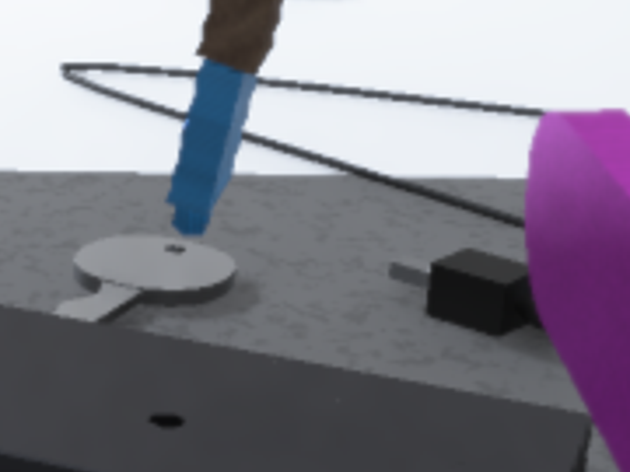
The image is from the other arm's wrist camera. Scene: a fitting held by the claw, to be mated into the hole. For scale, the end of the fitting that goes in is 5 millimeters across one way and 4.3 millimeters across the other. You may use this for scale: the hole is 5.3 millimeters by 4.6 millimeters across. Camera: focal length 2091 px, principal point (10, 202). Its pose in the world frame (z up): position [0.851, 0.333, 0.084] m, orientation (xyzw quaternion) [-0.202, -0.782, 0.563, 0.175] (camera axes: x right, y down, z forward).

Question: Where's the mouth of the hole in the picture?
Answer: (166, 420)
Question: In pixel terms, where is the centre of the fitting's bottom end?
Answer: (189, 226)
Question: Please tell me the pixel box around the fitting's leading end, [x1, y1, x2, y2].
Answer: [171, 216, 207, 237]
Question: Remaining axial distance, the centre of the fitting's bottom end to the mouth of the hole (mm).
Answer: 26.4 mm
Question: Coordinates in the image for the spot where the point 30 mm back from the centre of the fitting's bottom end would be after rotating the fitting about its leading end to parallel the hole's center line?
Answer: (207, 0)
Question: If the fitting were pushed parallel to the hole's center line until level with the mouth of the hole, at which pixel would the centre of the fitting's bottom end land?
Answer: (175, 413)
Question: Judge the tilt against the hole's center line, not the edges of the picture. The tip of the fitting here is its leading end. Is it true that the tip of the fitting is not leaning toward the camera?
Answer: Yes
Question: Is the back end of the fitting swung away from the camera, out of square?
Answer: No
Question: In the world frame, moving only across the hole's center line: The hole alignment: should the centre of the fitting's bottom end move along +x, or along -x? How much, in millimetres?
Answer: +x, 2.4 mm
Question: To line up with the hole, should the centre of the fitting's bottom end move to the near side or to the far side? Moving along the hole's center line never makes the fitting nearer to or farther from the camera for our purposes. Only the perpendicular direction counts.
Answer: Near side
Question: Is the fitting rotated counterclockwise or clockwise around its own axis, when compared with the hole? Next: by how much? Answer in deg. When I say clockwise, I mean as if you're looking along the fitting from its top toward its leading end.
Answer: Unclear from this view: probably between 24° clockwise and 19° counterclockwise. A closer look or another angle would help.
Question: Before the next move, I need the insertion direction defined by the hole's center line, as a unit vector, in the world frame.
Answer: [0.00, 0.00, -1.00]
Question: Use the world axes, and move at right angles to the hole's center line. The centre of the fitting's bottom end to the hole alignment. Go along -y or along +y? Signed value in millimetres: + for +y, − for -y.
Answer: 1.5
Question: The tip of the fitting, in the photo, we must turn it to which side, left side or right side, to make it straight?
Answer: right
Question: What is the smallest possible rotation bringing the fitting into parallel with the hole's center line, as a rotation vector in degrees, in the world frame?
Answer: [19, -4, 0]
